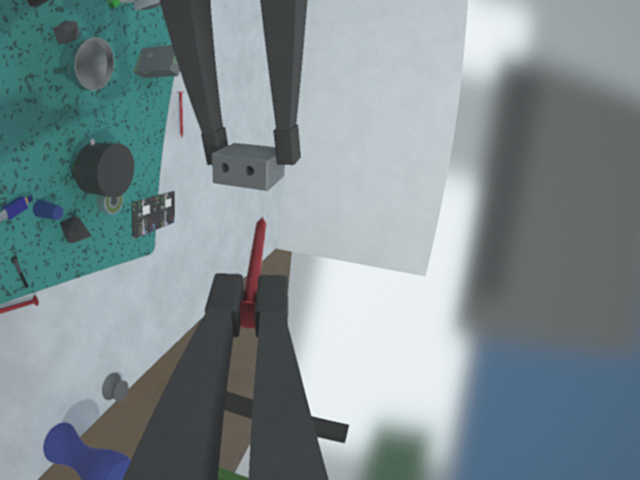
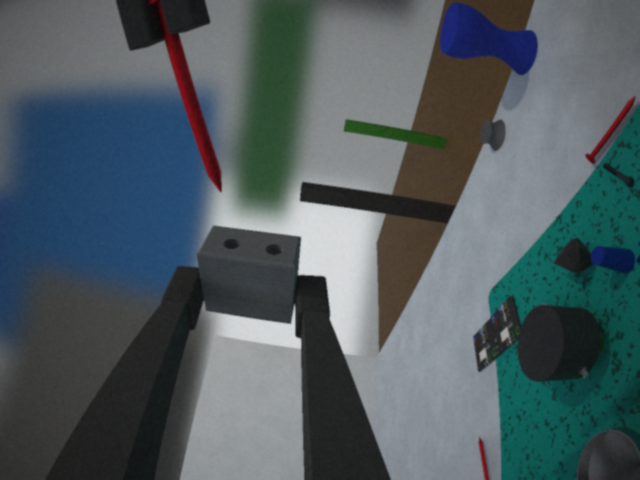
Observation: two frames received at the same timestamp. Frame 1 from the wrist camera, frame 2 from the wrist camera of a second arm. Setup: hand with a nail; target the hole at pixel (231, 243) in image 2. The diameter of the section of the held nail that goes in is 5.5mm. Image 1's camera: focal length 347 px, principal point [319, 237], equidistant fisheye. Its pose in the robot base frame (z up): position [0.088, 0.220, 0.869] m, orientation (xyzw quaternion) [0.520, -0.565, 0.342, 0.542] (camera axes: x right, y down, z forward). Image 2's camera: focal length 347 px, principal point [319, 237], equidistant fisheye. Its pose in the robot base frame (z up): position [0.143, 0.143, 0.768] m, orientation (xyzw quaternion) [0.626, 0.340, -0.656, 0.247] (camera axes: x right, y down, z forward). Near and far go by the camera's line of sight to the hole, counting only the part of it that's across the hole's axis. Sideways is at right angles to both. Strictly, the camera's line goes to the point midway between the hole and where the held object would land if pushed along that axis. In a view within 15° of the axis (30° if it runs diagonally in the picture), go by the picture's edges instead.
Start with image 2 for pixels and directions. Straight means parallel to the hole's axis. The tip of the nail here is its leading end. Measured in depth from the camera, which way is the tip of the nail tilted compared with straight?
Toward the camera
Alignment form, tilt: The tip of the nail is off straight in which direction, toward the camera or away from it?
The tip is off straight by 7° toward the camera.
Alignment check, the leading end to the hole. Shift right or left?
right
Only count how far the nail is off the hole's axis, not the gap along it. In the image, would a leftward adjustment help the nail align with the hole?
No
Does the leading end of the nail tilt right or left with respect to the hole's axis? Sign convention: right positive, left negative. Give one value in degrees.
16
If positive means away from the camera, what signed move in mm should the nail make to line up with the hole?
-24.4 mm
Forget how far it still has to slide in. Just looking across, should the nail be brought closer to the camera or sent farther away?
closer
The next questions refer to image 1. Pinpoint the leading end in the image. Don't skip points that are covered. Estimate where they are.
[262, 217]
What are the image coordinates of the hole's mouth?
[249, 170]
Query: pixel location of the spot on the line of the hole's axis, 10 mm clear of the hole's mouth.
[241, 176]
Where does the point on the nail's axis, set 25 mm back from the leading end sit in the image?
[258, 241]
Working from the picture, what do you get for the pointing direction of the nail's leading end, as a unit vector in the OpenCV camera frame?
[-0.07, -0.49, 0.87]
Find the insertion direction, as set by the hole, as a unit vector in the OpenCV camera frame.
[0.22, -0.45, 0.87]
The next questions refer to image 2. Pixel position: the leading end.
[221, 192]
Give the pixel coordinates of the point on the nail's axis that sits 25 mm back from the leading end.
[200, 131]
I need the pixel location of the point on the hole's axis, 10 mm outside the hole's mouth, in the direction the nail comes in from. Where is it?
[230, 219]
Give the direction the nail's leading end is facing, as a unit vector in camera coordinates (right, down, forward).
[0.19, 0.82, 0.54]
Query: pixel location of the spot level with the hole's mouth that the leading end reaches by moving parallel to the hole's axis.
[222, 207]
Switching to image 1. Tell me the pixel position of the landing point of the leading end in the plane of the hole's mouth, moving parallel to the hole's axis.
[267, 212]
